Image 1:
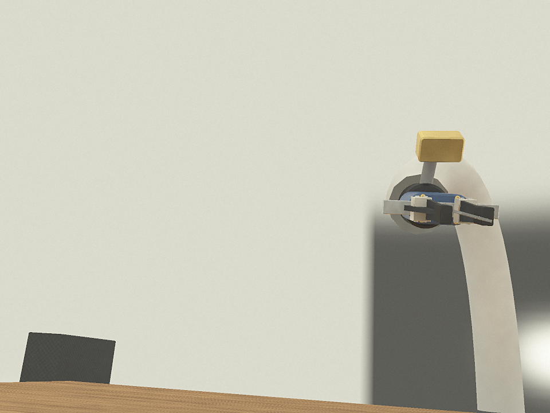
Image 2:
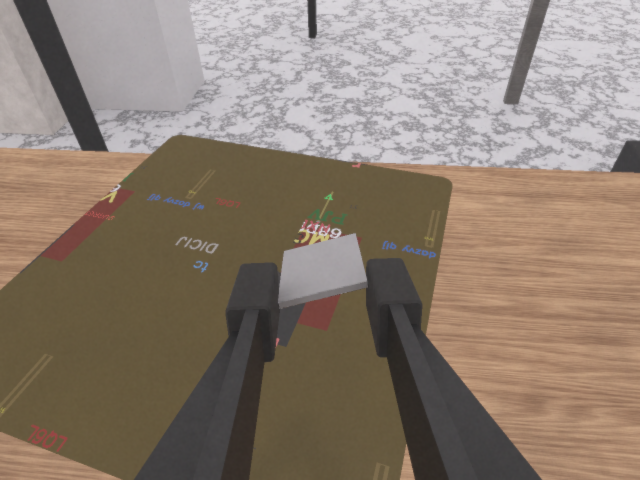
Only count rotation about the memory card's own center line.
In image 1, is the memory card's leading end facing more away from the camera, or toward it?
toward

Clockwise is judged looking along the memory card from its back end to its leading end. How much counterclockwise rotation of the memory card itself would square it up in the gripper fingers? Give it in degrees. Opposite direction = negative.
-13

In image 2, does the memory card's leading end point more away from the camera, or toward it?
away
